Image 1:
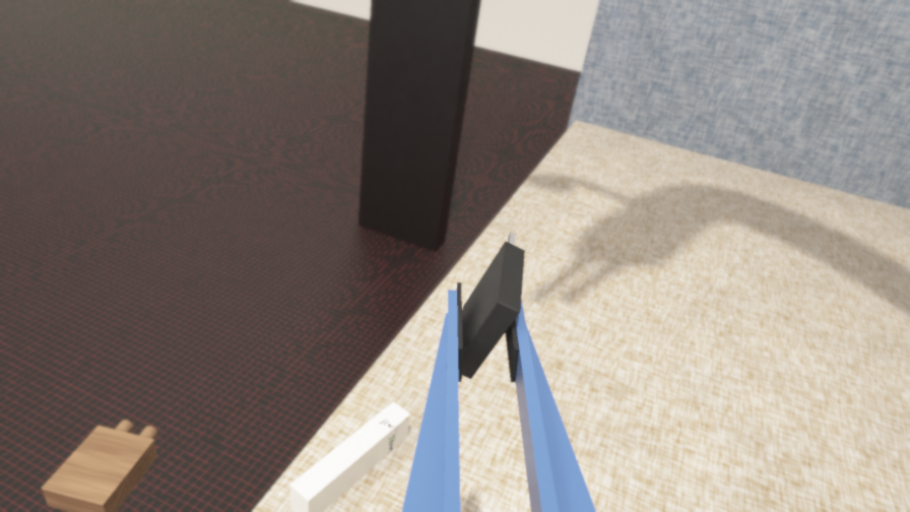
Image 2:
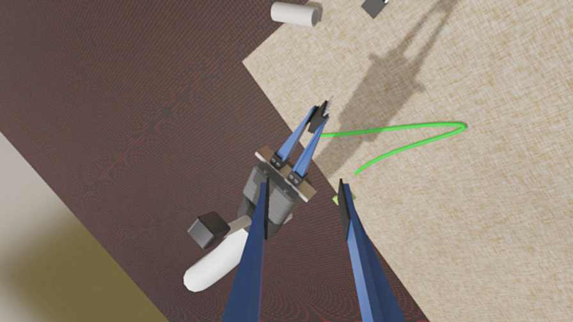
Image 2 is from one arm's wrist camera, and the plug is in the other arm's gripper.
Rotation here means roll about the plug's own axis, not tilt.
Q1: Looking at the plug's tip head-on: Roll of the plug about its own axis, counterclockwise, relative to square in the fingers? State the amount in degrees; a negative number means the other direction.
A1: 24

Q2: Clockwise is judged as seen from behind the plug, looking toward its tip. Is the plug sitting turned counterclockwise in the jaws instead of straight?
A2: no

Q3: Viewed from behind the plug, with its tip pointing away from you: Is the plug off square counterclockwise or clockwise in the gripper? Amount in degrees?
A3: clockwise, 24°

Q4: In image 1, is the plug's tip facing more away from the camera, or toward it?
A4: away

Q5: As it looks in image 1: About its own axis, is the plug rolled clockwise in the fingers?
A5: yes
